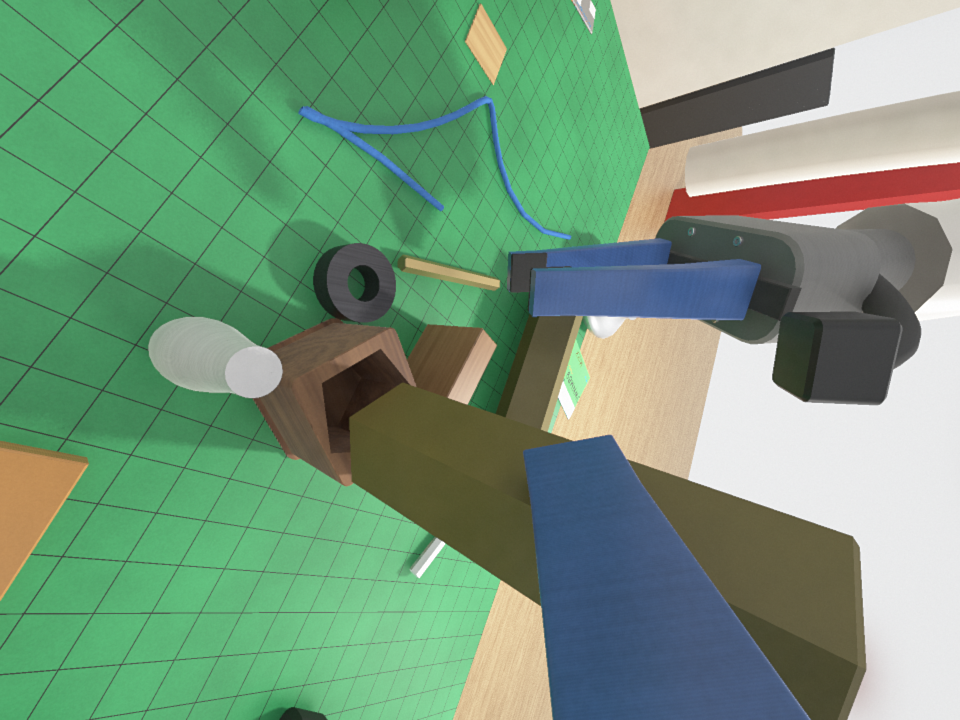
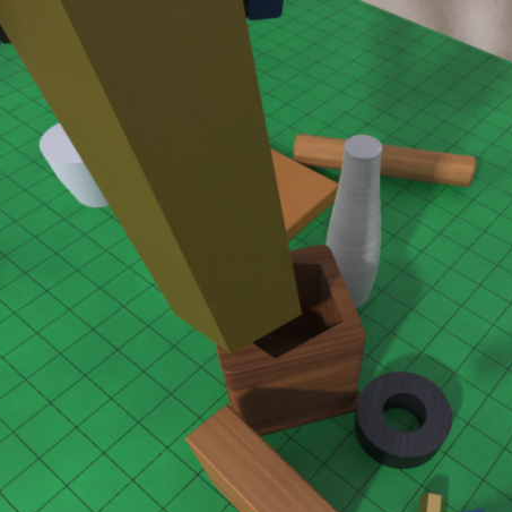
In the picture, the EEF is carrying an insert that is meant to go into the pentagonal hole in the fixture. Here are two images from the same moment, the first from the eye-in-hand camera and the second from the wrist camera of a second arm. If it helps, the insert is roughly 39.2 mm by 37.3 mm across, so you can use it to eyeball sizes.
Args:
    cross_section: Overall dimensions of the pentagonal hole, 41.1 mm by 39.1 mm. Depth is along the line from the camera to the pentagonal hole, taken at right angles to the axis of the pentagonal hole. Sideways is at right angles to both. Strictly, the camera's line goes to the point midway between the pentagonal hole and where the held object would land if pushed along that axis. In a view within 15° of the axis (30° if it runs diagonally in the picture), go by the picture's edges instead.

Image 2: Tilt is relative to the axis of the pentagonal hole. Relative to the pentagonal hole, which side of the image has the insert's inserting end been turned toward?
Right

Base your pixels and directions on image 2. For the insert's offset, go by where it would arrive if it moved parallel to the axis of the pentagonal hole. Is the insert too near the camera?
Yes

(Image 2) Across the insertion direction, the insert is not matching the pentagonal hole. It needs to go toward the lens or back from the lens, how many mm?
Back from the lens, 0.7 mm.

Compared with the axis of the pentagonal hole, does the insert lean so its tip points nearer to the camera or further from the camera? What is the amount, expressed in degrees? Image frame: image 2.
1.3 degrees further

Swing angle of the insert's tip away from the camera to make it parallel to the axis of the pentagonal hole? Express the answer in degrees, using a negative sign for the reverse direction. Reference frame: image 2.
-1.3
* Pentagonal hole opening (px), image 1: [370, 405]
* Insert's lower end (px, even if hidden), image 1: [387, 434]
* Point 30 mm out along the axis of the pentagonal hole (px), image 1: [423, 422]
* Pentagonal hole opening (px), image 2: [280, 302]
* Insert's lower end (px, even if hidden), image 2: [241, 299]
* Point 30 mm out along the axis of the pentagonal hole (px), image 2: [272, 227]
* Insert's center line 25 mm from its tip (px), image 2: [218, 238]
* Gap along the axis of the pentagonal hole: 4.5 mm
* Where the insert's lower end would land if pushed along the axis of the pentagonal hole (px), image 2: [243, 309]
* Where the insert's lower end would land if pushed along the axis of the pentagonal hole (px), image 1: [380, 431]
